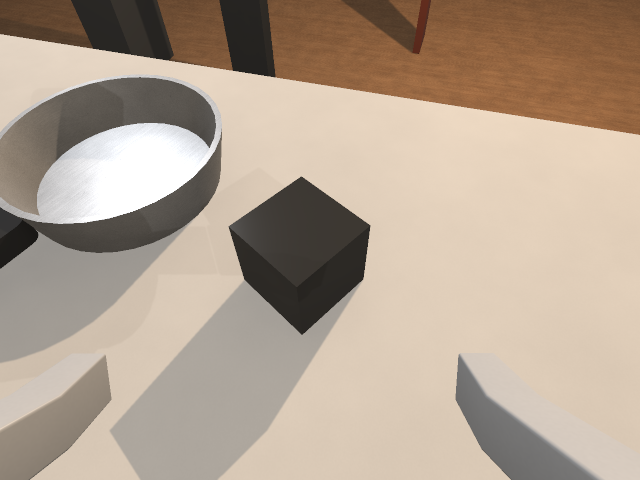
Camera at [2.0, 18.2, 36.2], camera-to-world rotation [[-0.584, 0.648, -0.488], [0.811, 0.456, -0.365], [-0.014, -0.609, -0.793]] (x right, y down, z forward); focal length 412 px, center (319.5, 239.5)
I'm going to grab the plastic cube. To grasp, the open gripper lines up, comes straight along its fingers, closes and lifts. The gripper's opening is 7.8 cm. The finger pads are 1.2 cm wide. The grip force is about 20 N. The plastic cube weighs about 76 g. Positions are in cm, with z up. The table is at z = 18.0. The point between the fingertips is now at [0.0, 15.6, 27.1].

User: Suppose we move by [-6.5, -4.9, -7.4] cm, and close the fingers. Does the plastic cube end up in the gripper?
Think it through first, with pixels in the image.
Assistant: Open fingertips: [222, 263] and [382, 262]
Their height above the table: 1.6 cm
Way in: clear.
The fingers overlap it by 4.0 cm from their tips.
Width at the pads: 6.1 cm
Once gripped, the pads press on it head-on.
Weight: about 76 g
Center of mass: [301, 255]
The pads can hold that.
Answer: Yes.

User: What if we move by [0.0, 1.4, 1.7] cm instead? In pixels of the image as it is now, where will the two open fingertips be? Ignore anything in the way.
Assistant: [118, 390] and [555, 390]

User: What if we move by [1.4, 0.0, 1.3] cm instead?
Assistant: [13, 416] and [441, 416]

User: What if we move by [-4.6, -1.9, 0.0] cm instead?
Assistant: [198, 213] and [461, 211]

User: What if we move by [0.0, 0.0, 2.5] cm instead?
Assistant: [48, 328] and [493, 327]

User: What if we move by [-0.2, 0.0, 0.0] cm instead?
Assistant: [114, 371] and [459, 371]

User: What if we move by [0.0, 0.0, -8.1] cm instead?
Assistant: [198, 450] and [403, 451]

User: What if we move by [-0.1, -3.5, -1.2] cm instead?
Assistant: [50, 317] and [330, 317]

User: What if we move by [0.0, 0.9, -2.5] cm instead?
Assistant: [170, 430] and [465, 430]
